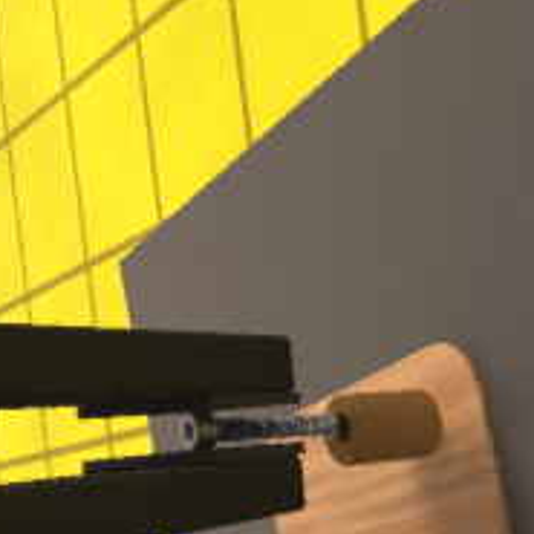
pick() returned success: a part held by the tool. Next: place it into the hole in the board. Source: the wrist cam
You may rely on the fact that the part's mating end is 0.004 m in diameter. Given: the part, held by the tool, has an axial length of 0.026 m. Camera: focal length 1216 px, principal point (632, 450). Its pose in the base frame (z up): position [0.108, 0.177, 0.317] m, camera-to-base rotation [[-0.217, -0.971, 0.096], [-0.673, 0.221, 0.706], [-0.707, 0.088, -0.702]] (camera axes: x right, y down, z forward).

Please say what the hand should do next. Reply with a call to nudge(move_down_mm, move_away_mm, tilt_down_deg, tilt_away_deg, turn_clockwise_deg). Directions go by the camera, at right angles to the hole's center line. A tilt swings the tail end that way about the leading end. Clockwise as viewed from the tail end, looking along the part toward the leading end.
nudge(1.1, 0.2, 2, 0, 0)

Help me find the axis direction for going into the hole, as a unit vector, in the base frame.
[0.00, 0.00, -1.00]

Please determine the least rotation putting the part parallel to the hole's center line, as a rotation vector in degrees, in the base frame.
[-1, -2, 0]

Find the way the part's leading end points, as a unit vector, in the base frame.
[-0.03, 0.01, -1.00]

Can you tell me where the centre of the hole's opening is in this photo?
(340, 430)

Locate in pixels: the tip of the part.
(333, 424)

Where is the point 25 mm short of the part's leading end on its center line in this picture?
(193, 431)

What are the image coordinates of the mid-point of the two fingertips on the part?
(239, 427)

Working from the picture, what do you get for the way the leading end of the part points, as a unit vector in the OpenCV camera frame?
[0.71, -0.06, 0.71]

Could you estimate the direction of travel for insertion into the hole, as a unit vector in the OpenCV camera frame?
[0.71, -0.09, 0.70]

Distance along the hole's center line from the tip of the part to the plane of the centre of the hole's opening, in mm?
1.4 mm

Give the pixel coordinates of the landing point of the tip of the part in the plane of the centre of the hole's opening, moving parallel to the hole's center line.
(340, 423)
